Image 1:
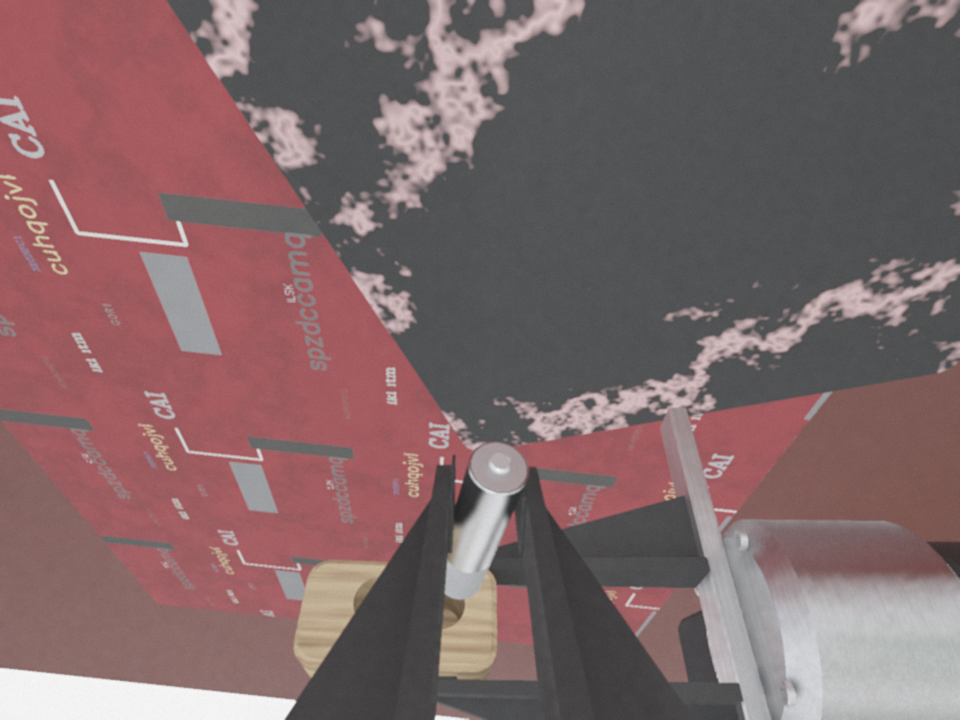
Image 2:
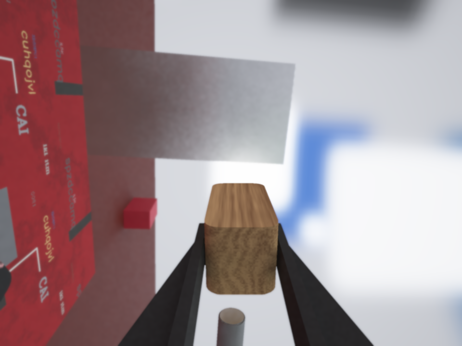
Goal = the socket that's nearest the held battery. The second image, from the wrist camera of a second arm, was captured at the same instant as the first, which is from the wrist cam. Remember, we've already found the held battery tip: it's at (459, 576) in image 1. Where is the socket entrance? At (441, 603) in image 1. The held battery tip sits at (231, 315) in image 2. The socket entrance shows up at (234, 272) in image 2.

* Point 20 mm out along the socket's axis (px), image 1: (443, 574)
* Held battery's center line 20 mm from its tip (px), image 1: (474, 533)
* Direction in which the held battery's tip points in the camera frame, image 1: [-0.18, 0.69, 0.70]
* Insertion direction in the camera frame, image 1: [-0.08, 0.65, 0.76]
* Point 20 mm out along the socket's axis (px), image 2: (234, 315)
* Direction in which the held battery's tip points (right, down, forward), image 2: [0.07, -0.99, -0.15]
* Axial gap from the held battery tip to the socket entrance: 16.6 mm
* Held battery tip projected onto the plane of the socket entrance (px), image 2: (231, 278)
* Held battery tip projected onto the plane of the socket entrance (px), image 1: (455, 600)
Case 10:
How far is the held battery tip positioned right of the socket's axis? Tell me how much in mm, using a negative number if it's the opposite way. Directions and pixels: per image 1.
+3.4
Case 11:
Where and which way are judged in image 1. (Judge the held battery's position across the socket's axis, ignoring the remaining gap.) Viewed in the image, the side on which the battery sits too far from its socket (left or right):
Right
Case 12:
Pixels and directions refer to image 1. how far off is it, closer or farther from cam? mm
farther, 1.2 mm
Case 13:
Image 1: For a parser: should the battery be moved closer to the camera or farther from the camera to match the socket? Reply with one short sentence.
It should be moved closer to the camera.
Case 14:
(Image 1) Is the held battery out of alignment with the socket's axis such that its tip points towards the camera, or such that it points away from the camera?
Towards
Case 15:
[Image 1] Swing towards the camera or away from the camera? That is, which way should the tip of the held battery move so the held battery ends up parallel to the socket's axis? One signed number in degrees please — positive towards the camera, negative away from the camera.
-4.4
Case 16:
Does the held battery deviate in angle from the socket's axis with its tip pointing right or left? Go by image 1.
Left
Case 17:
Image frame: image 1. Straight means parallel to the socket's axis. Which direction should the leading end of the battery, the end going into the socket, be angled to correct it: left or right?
right
